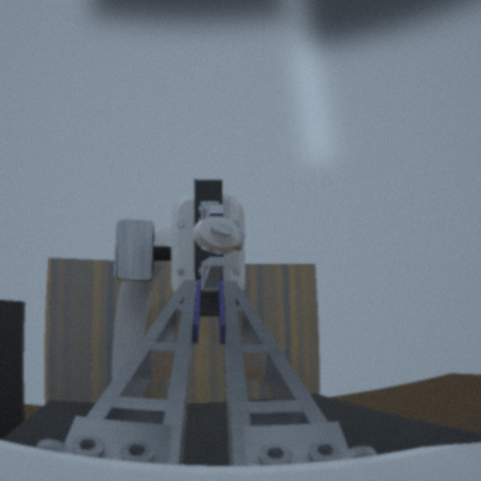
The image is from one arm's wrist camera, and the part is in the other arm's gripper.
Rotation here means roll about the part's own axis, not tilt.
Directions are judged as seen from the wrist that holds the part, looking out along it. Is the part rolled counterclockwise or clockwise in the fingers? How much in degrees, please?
Counterclockwise, 19 deg
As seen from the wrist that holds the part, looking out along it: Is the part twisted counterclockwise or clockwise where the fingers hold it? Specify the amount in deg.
Counterclockwise, 19 deg
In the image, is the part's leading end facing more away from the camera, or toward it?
Toward
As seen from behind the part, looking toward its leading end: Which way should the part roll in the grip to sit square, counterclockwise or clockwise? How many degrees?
Clockwise, 19 deg
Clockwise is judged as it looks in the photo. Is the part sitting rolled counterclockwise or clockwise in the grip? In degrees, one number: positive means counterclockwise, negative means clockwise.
-19
